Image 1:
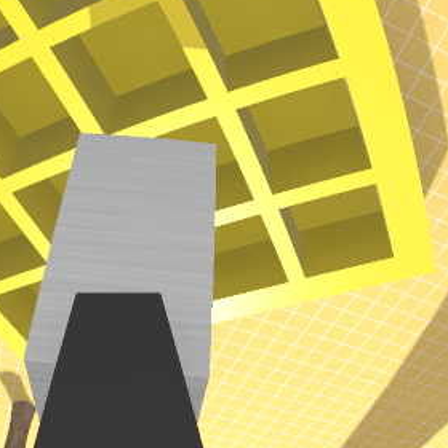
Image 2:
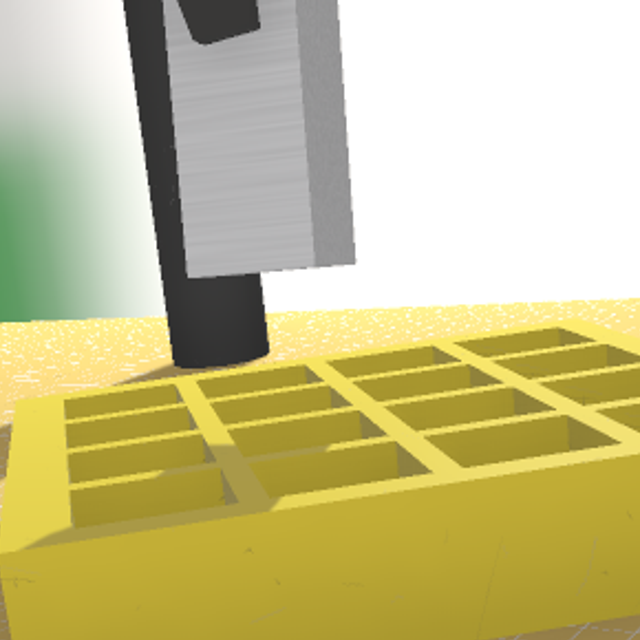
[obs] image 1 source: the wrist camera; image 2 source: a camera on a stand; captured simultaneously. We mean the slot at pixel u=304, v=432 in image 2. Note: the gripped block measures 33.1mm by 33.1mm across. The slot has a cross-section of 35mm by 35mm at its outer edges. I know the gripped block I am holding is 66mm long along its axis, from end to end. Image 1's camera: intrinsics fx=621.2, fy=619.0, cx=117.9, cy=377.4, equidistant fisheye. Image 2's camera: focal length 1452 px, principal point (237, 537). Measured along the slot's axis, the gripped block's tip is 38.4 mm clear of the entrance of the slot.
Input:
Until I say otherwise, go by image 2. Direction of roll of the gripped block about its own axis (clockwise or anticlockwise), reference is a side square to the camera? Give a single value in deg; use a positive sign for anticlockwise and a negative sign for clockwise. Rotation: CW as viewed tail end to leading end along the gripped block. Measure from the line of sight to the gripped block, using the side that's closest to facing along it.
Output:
-20

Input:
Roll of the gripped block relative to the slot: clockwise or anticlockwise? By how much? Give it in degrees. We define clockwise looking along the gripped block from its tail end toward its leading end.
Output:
Clockwise, 28°

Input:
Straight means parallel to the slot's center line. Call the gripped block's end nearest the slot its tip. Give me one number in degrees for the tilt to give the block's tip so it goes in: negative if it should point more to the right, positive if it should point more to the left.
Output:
-2°

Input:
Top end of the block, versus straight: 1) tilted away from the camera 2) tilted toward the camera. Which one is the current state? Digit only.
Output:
1

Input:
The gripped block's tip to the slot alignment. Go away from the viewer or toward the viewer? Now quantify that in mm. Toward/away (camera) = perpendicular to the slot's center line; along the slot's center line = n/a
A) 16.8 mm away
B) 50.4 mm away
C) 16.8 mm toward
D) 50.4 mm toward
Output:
C
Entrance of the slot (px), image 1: (129, 71)
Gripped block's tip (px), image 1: (145, 186)
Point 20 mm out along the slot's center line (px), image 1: (122, 102)
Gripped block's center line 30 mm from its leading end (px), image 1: (134, 272)
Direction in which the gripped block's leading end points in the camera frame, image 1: [0.12, -0.86, 0.50]
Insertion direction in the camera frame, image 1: [0.11, -0.80, 0.59]
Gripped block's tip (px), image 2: (273, 271)
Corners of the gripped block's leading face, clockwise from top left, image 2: (187, 278), (315, 267), (356, 264), (237, 274)
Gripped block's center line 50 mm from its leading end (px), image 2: (257, 64)
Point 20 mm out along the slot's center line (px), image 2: (294, 352)
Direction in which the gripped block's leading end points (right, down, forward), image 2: [0.08, 0.98, 0.17]
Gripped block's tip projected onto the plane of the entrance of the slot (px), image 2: (291, 420)
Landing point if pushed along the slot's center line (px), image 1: (155, 116)
